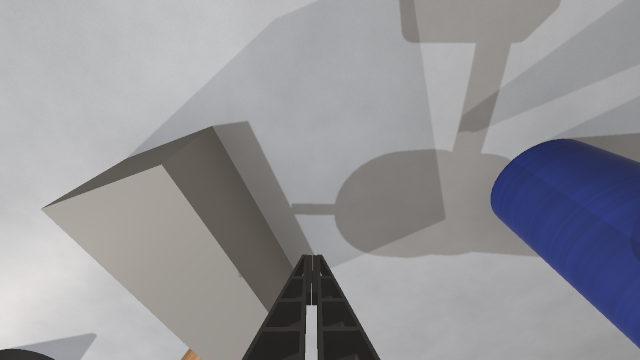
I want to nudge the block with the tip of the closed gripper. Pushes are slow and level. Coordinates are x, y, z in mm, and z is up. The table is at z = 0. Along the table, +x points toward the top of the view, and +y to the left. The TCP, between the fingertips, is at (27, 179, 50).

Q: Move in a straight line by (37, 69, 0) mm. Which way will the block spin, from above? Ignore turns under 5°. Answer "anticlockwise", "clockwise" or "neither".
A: anticlockwise

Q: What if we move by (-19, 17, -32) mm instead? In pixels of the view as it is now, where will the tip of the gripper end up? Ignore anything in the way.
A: (288, 247)

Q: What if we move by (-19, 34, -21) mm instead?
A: (260, 259)
